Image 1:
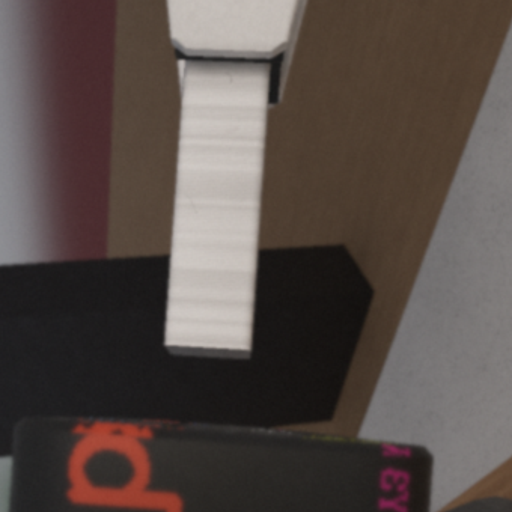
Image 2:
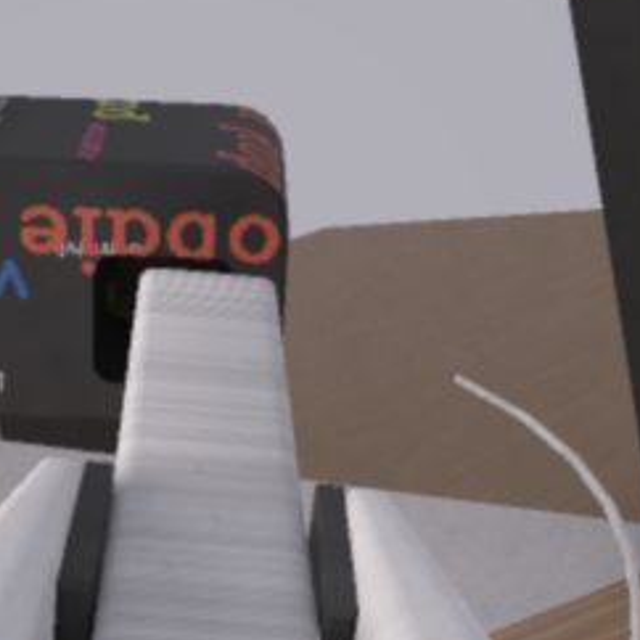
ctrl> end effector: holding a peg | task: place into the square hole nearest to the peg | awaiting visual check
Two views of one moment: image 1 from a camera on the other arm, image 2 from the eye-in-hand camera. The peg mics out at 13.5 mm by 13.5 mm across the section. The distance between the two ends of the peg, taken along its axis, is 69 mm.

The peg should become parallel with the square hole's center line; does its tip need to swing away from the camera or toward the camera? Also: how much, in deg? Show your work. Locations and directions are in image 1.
Tip at (208, 352)
30 mm back along its center line: (221, 171)
If it were straight, that would be at (222, 169)
The difference has a component of 1.8 px away from the camera
At about 1.89 px/mm, that's 1.8 / 1.89 = 1.0 mm
Its back end leans asin(1.0 / 30) = 2° that way, so its tip points toward the camera
So: away, 2°
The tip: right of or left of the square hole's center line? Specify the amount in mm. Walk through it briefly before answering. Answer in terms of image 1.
Tip at (208, 352), square hole at (224, 425)
Gap along the axis ≈ 11.8 mm
Pushed straight in, it lands at (203, 423)
Its miss has a component of 21.3 px left
Scale that way ≈ 6.22 px/mm
Offset = 21.3 / 6.22 = 3.4 mm
So: left, 3.4 mm
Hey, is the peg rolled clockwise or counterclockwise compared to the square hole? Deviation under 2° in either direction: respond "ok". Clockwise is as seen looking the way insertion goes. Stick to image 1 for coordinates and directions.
clockwise
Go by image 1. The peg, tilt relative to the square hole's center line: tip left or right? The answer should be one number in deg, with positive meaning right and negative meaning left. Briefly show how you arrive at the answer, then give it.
Tip at (208, 352)
30 mm back along its center line: (221, 171)
If it were straight, that would be at (222, 169)
The difference has a component of 0.5 px left
At about 6.09 px/mm, that's 0.5 / 6.09 = 0.1 mm
Its back end leans asin(0.1 / 30) = 0° that way
So: 0
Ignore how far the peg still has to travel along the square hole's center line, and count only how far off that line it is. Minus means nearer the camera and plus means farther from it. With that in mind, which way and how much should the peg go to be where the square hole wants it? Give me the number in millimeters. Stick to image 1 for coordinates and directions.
-4.7 mm
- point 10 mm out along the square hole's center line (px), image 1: (229, 362)
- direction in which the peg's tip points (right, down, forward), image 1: [-0.07, 1.00, -0.03]
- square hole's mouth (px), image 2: (162, 321)
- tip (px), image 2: (203, 336)
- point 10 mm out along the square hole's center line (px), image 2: (156, 357)
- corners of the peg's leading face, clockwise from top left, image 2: (141, 267), (276, 279), (262, 402), (132, 391)
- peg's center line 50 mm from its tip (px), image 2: (200, 608)
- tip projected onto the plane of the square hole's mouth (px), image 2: (206, 295)
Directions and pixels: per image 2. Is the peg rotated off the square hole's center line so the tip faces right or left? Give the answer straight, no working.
left
